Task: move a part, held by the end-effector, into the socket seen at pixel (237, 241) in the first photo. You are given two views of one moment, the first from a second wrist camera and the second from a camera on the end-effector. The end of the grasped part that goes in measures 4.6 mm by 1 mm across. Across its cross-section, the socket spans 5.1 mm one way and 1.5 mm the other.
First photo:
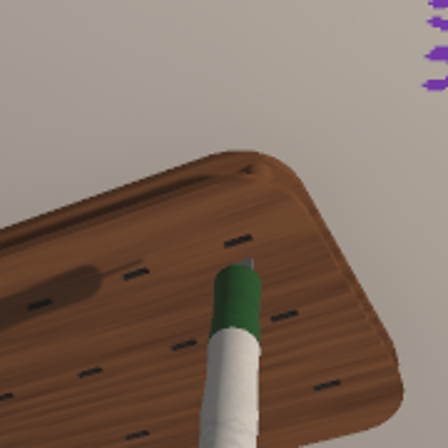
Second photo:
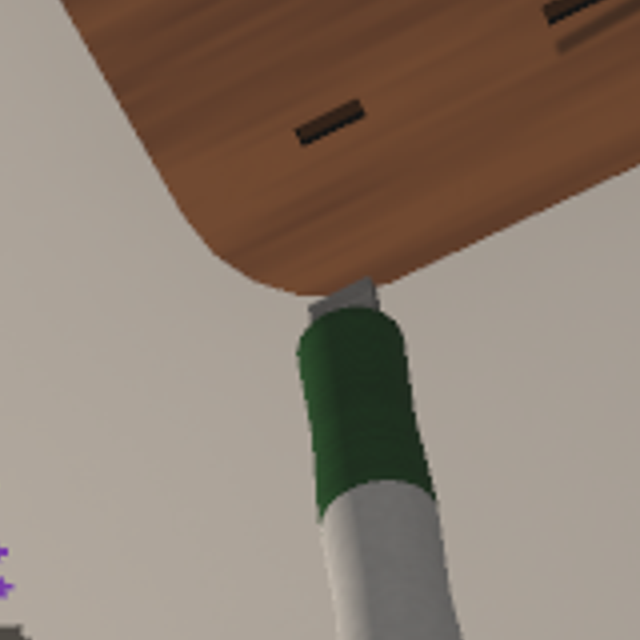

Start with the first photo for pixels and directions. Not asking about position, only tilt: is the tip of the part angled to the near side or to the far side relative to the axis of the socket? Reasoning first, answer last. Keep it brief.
If it were straight, the part would be seen about 44° from end-on
It's seen about 30° from end-on
Its tail end leans 44 - 30 = 14° to the near side, so its tip points to the far side
=> far side
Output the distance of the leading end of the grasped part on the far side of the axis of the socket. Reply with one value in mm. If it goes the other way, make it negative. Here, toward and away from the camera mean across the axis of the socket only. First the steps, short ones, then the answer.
The first photo: tip at (239, 264), socket at (237, 241)
The second photo: tip at (342, 295), socket at (330, 122)
Let g be the gap along the axis, d the offset away from the first photo's camera, and s the offset to the right in the first photo
s ≈ 0.0 mm
In the first photo it looks 3.5 mm out along the axis: 0.68 g + 0.73 d = 3.5
In the second photo it looks 11.1 mm out along the axis: 0.27 g - 0.96 d + 0.01 s = 11.1
Solving: g = 13.5 mm, d = -7.8 mm
=> -7.8
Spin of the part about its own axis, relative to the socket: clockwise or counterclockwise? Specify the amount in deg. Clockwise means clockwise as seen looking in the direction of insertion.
3 degrees counterclockwise
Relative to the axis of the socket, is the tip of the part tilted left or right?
right
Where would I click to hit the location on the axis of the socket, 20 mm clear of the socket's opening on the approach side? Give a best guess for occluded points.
(242, 333)
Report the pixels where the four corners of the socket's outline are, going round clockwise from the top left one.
(221, 242), (250, 233), (253, 239), (225, 248)
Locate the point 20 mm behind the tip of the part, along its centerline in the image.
(234, 338)
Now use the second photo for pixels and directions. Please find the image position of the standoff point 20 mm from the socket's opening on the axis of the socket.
(335, 214)
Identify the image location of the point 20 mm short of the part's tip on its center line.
(375, 495)
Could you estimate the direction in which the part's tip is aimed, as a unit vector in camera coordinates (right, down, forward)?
[-0.14, -0.70, 0.70]
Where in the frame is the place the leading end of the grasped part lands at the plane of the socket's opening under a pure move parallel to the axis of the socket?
(337, 228)
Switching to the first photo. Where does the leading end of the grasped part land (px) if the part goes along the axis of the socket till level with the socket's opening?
(236, 205)
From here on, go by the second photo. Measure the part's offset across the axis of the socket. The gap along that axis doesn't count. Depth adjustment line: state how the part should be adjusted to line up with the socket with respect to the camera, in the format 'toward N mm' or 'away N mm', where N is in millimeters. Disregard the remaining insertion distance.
toward 7.7 mm
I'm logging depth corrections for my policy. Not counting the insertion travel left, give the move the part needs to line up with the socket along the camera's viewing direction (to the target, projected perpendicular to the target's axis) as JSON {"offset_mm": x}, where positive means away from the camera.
{"offset_mm": -7.7}
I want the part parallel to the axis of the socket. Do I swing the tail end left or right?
left
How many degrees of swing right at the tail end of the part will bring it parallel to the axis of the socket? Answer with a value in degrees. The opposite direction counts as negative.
-3
